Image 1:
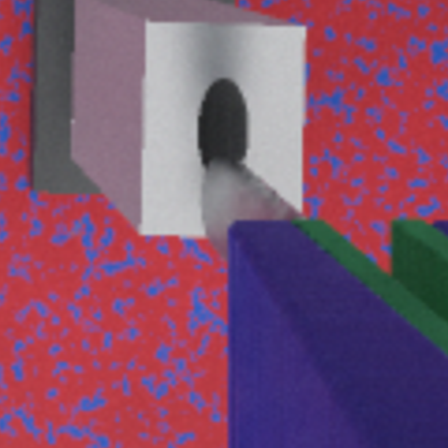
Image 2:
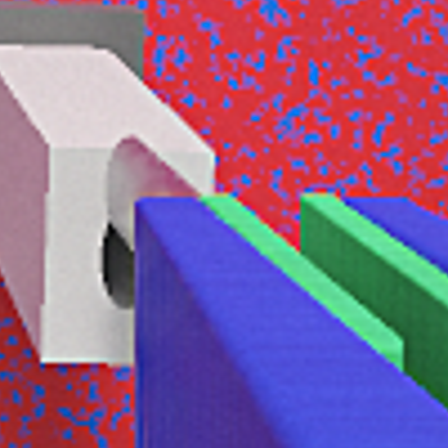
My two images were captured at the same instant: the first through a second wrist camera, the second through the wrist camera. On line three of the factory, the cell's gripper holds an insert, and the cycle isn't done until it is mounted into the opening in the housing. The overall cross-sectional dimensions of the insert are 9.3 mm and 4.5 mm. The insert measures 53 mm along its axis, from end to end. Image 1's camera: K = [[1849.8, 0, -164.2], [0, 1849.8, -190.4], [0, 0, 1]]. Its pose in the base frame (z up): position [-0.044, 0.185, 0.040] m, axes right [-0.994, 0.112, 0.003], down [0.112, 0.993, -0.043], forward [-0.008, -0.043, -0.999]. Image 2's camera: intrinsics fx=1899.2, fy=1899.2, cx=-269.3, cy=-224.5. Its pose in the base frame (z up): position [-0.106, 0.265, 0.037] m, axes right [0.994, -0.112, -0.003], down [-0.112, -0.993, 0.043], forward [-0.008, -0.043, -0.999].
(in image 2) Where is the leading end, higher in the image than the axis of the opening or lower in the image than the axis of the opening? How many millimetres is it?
Higher, 6.5 mm
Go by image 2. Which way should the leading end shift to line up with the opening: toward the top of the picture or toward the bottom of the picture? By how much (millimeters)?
Down, 6.5 mm
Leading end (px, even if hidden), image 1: [224, 201]
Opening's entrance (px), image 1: [223, 130]
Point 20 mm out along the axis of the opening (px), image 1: [275, 162]
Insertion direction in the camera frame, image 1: [0.00, 0.04, 1.00]
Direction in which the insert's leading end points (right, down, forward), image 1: [0.00, 0.00, 1.00]
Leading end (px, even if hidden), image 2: [129, 186]
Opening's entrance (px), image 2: [127, 257]
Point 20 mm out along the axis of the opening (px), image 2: [179, 332]
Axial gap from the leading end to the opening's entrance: 0.3 mm
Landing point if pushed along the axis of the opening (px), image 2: [128, 185]
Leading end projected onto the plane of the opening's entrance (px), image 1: [223, 201]
